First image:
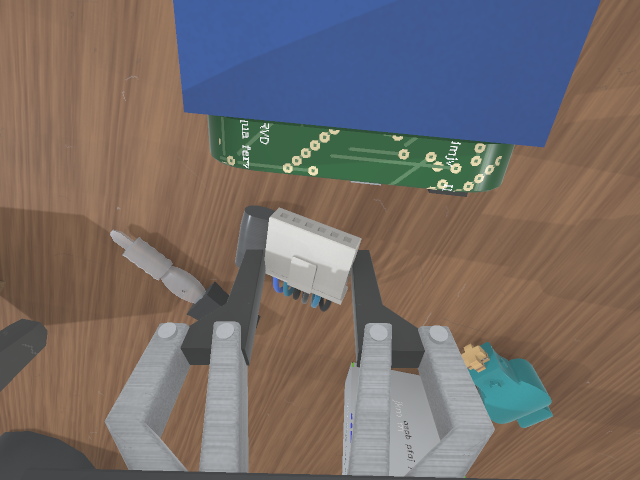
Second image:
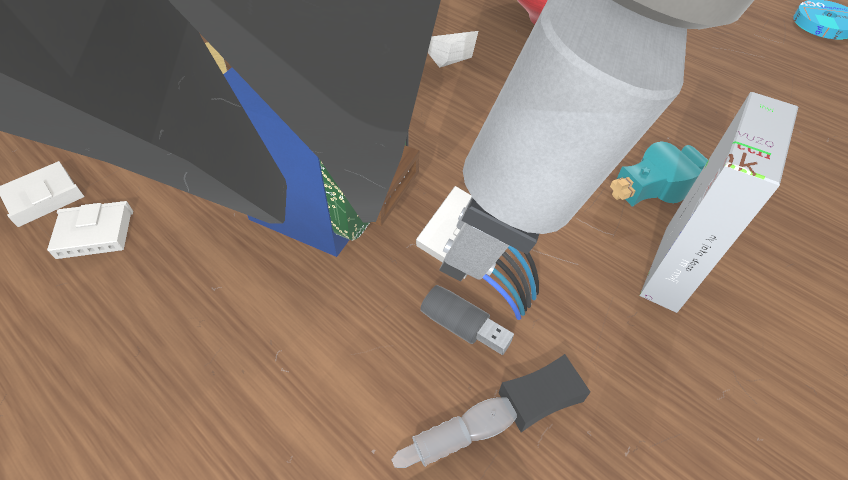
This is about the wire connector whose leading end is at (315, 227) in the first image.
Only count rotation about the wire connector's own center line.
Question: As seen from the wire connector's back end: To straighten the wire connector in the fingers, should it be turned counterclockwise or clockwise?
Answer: clockwise
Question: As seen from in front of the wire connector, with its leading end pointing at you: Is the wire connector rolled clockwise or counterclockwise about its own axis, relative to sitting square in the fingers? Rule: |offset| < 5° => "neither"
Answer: clockwise
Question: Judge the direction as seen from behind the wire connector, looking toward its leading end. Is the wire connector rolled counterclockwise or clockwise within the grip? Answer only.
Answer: counterclockwise
